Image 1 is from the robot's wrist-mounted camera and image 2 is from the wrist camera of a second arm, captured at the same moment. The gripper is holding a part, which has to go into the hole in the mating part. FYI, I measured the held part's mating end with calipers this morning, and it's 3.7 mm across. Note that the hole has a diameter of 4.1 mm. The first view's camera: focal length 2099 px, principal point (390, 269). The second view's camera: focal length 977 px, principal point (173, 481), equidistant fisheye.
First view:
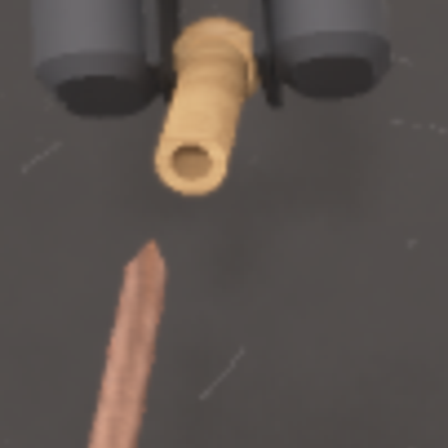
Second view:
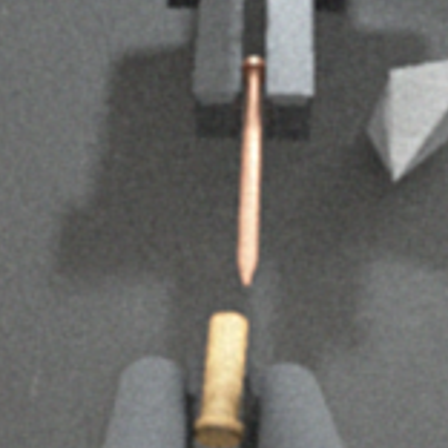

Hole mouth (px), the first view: (191, 162)
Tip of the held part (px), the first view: (152, 243)
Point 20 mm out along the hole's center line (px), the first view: (163, 265)
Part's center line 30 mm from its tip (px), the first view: (116, 430)
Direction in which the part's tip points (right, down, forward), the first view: [0.00, -0.51, 0.86]
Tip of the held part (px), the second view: (246, 285)
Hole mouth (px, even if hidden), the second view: (229, 322)
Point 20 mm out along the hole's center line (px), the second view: (237, 236)
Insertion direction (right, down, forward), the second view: [-0.11, 0.94, -0.32]
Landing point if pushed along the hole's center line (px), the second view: (242, 331)
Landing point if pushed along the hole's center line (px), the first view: (167, 190)
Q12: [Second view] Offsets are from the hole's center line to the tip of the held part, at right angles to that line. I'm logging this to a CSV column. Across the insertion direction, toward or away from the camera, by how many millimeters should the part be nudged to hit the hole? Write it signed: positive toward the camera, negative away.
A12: 3.0
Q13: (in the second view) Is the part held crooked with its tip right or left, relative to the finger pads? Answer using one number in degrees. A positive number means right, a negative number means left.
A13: 0
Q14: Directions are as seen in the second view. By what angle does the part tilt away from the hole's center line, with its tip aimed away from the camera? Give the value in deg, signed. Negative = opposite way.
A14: -1
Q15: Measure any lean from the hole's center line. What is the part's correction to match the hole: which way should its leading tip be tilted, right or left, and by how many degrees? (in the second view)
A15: Left, 2 degrees
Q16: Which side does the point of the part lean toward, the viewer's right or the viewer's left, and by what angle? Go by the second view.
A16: The viewer's right, 2°
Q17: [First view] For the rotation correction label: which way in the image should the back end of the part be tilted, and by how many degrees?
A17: Left, 3°
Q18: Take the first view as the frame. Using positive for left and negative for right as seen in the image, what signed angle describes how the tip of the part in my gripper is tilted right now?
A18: 3°
